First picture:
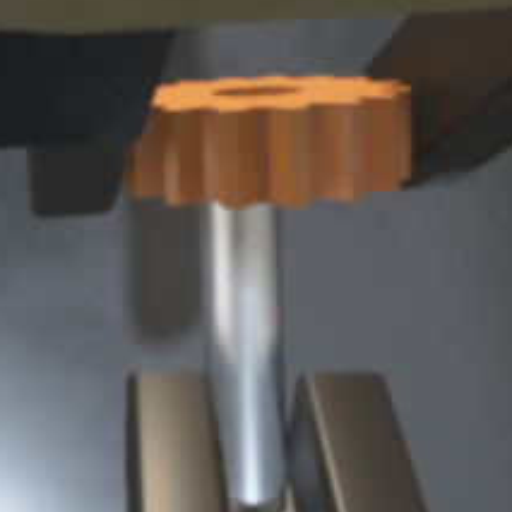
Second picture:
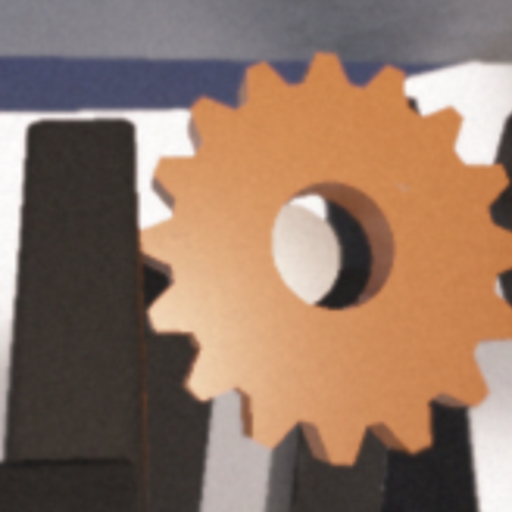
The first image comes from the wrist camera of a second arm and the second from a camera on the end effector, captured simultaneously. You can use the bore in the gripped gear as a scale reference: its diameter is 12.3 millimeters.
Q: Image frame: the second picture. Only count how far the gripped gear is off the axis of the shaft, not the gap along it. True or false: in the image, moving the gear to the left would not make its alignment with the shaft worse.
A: True
